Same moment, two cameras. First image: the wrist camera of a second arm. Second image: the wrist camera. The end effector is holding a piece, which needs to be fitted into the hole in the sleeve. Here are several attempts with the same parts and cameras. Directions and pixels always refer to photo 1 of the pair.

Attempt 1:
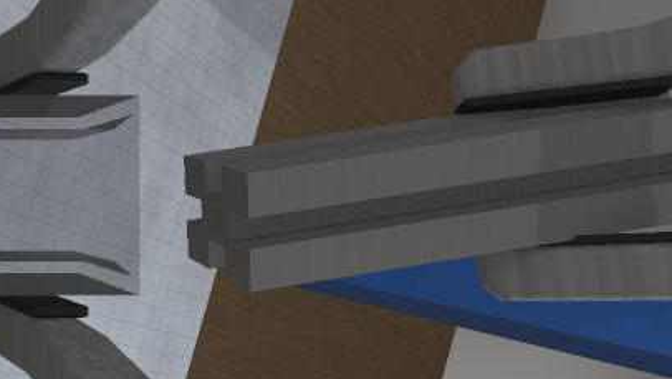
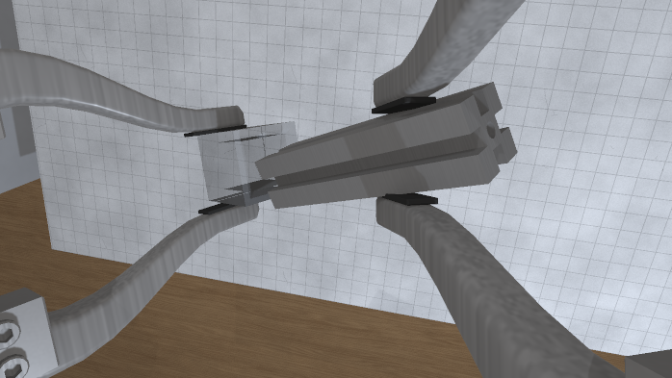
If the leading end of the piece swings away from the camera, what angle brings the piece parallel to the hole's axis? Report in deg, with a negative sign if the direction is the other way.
2

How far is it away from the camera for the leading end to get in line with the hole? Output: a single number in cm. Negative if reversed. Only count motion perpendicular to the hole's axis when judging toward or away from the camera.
0.48

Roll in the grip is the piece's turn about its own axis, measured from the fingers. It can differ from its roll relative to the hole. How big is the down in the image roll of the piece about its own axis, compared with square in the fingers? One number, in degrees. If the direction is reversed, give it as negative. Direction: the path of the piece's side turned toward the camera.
21

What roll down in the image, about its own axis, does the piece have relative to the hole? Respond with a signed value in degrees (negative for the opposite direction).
12

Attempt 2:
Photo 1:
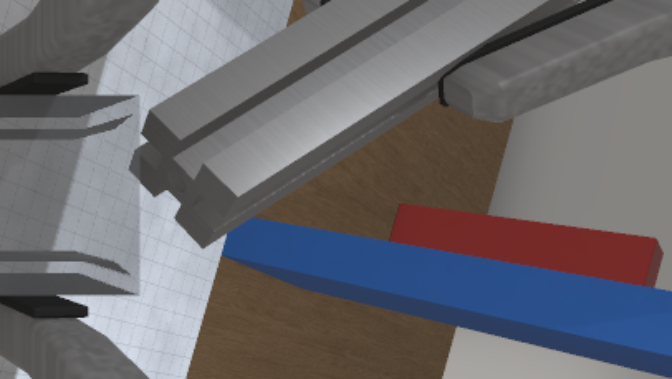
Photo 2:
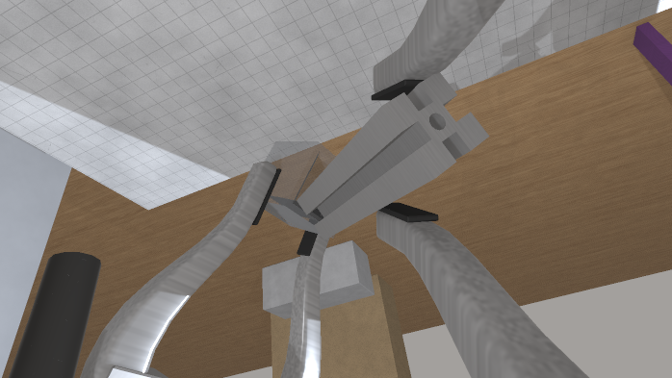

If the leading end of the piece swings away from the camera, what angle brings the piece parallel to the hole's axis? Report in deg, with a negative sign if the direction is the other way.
8

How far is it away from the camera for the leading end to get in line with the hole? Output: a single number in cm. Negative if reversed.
0.62

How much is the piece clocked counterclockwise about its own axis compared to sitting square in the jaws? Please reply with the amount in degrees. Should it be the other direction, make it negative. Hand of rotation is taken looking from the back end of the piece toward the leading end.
29

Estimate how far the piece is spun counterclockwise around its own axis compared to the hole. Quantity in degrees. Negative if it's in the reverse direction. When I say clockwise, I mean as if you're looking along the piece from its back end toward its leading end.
-31

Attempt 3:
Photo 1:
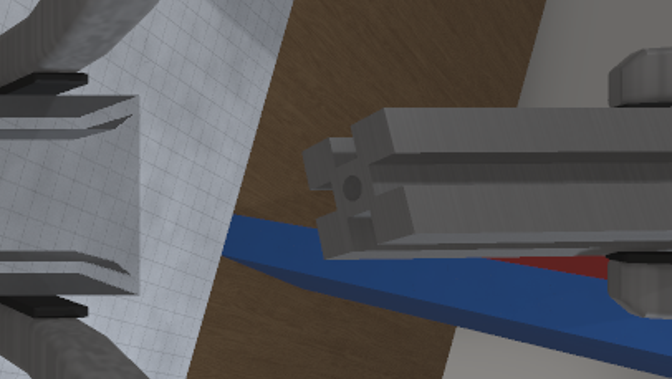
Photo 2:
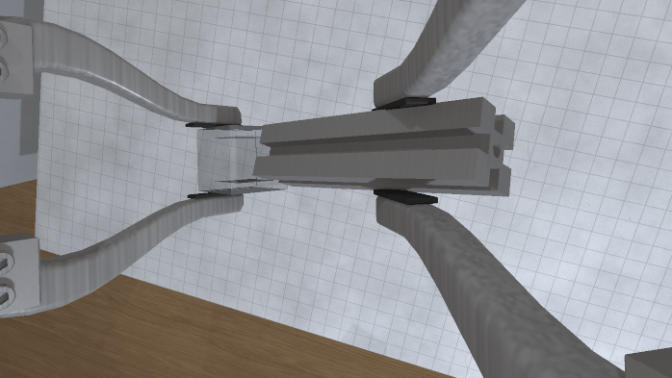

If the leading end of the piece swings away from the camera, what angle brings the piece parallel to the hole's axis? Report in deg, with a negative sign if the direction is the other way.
2

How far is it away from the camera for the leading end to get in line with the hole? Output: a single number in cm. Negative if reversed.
1.09

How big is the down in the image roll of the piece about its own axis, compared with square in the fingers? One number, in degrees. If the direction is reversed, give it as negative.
-16

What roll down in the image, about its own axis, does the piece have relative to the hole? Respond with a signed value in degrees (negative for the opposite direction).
-16

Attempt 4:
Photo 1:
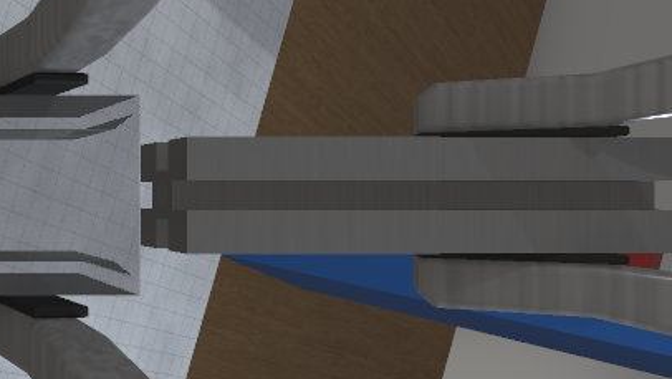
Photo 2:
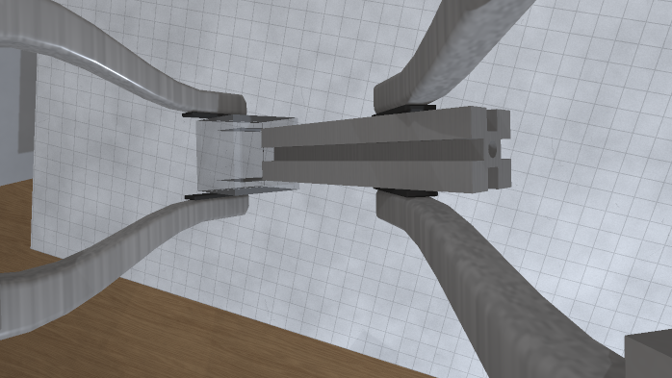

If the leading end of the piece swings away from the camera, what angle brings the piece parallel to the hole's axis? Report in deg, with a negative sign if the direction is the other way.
0

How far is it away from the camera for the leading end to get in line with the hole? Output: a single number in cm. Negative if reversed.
0.00

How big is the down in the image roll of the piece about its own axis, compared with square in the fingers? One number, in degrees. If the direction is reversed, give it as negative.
0

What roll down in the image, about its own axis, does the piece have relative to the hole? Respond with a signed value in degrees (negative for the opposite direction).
0
